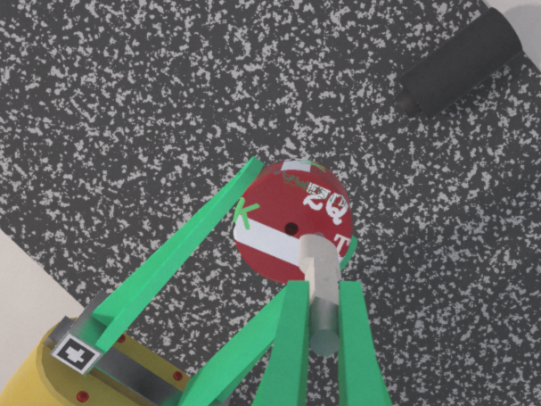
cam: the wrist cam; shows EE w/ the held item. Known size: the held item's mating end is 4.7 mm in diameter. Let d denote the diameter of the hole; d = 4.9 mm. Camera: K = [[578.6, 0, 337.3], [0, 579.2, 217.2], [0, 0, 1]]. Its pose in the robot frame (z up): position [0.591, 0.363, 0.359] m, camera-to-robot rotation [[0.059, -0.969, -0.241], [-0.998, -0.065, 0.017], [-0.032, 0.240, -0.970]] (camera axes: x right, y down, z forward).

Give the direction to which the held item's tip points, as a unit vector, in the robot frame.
[0.02, 0.09, -1.00]
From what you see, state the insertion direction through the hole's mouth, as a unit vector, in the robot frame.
[0.03, 0.05, -1.00]
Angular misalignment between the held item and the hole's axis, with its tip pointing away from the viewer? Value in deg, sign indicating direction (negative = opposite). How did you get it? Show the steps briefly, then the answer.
If it were straight, the held item would be seen about 18° from end-on
It's seen about 18° from end-on
Its rear end leans 18 - 18 = 0°
So: 0
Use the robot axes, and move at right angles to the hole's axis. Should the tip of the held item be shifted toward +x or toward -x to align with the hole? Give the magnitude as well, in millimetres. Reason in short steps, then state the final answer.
Move to the right ≈ -9.4 mm, along [-0.08, -1.00, -0.05]
Move away from the viewer ≈ 0.6 mm, along [-1.00, 0.08, -0.02]
x: -9.4 × -0.08 + 0.6 × -1.0 = 0.2 mm
So: +x, 0.2 mm
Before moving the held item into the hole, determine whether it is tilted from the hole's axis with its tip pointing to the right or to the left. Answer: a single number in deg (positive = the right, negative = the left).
-2
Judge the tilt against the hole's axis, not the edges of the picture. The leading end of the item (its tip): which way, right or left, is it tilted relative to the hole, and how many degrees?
Left, 2°
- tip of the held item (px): (317, 238)
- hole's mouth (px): (291, 229)
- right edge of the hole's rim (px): (298, 230)
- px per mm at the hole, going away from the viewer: 2.7
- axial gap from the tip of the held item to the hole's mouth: 8.4 mm
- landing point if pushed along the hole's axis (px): (318, 231)
